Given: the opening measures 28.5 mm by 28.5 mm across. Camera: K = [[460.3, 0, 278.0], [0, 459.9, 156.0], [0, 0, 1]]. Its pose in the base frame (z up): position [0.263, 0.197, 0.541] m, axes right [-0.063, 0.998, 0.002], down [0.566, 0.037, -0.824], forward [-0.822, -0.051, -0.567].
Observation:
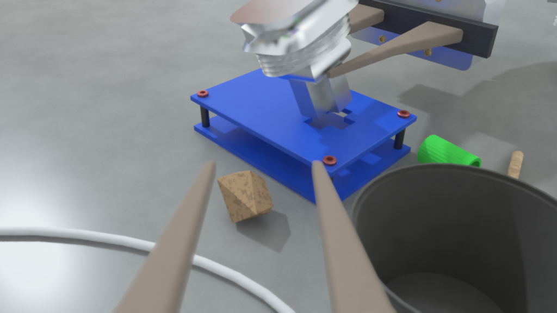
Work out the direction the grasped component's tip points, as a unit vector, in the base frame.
[-0.06, 0.32, -0.94]
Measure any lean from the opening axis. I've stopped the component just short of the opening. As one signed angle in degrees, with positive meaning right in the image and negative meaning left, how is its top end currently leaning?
-18°
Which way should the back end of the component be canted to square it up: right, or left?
It should be canted right.
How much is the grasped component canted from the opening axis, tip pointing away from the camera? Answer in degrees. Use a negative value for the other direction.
+5
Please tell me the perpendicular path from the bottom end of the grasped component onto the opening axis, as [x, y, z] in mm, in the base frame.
[1.0, 1.8, 0.0]
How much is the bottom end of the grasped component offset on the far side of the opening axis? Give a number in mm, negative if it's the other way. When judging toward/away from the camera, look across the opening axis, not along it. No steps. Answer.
+0.9
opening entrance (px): (328,116)
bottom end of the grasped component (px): (325,103)
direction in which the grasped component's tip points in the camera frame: [0.32, 0.76, 0.57]
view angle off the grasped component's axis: 59°
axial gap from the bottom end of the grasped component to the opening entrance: 7.6 mm
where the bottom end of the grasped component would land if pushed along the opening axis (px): (325,115)
